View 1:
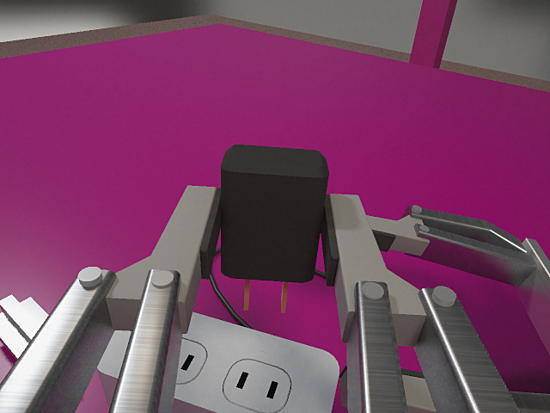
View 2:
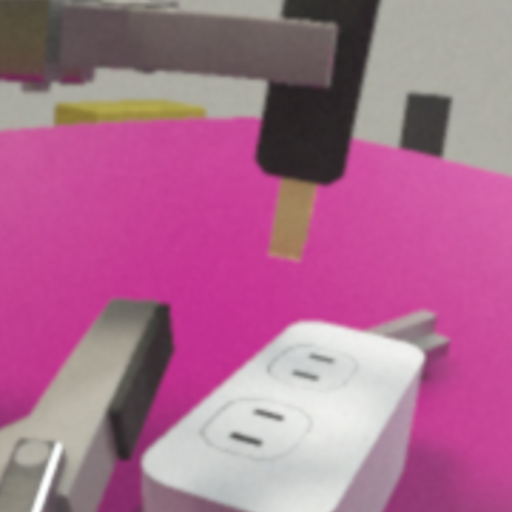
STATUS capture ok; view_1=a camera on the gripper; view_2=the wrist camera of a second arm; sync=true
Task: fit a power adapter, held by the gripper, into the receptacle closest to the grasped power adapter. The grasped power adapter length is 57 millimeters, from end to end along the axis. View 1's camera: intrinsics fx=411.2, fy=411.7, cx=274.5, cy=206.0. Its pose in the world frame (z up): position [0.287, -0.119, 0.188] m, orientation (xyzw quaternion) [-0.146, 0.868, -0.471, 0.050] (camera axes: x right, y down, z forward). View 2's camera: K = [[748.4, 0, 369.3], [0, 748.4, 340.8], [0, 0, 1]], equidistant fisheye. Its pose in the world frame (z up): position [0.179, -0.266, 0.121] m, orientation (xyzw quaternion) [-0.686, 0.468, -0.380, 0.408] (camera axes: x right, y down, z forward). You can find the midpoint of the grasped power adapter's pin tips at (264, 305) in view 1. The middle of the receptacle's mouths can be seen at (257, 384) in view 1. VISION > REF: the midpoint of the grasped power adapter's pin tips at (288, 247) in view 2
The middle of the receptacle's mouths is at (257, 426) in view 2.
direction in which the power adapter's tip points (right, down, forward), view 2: [-0.20, 0.90, 0.39]
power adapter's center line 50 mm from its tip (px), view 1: (274, 176)

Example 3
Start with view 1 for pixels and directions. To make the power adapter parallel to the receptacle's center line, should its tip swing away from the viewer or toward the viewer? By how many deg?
away, 3 degrees

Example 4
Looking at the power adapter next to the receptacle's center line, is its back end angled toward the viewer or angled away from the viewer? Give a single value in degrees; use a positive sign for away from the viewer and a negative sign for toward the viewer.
3
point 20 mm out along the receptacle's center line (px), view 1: (258, 353)

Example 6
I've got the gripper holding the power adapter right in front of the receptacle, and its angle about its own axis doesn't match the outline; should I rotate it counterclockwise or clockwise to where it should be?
Rotate it 16° clockwise.

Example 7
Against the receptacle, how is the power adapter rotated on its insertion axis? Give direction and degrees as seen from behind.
Anticlockwise 16°
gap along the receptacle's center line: 42.2 mm
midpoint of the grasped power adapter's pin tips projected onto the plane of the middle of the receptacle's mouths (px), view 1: (260, 378)
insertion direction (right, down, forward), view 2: [-0.14, 0.92, 0.38]
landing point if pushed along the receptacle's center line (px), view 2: (269, 431)

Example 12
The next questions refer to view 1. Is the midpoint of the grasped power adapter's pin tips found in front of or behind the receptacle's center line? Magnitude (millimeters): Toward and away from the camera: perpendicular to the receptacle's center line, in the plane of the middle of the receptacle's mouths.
behind, 2.8 mm

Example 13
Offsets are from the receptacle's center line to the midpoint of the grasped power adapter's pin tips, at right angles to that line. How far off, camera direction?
2.8 mm too far from the camera.
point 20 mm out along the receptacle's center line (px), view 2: (265, 344)
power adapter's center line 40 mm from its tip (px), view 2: (325, 49)

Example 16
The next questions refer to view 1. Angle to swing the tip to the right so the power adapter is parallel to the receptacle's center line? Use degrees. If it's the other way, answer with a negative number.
1

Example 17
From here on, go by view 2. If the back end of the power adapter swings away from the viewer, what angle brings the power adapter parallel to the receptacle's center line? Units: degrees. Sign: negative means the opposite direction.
1

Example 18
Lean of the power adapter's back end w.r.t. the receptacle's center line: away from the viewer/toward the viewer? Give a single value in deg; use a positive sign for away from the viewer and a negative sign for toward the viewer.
-1
